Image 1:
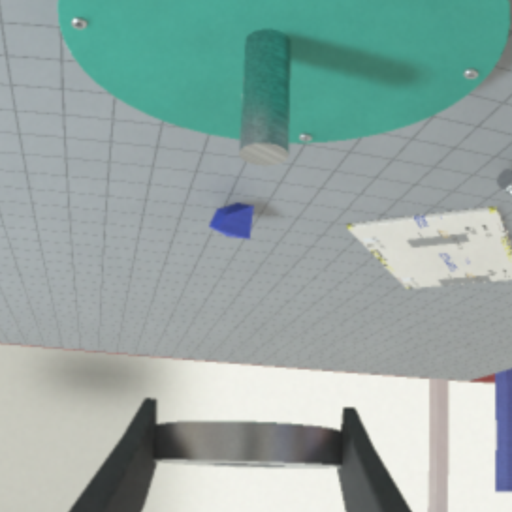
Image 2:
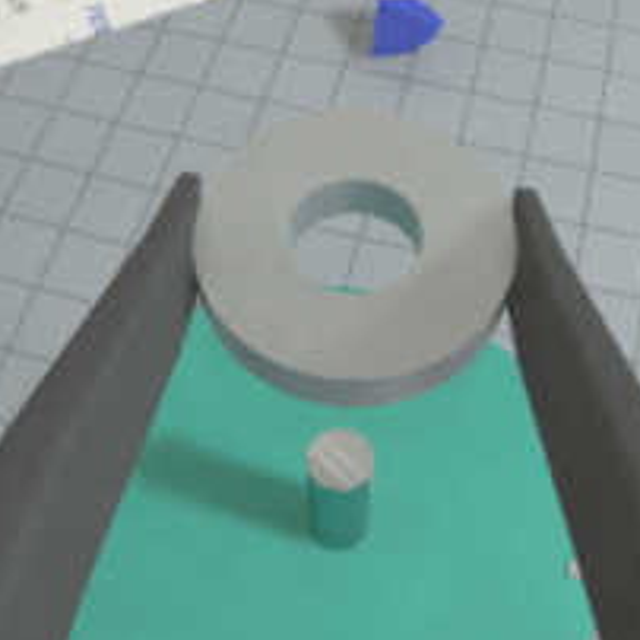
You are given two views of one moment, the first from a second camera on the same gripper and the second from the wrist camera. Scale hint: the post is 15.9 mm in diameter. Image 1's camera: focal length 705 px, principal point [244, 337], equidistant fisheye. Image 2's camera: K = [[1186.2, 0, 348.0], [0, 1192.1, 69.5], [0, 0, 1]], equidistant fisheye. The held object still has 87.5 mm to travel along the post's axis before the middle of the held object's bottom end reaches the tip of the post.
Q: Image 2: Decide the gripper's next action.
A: It's lined up and straight, so slide it straight on.
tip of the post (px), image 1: [263, 154]
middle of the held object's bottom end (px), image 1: [248, 430]
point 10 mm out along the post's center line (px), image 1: [262, 182]
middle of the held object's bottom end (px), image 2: [354, 267]
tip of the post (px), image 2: [340, 459]
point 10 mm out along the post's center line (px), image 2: [341, 441]
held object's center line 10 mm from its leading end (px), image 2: [354, 234]
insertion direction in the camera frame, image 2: [-0.02, 0.67, 0.74]
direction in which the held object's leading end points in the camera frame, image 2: [-0.01, 0.67, 0.74]
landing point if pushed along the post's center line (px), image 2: [345, 466]
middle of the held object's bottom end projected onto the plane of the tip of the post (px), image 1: [260, 151]
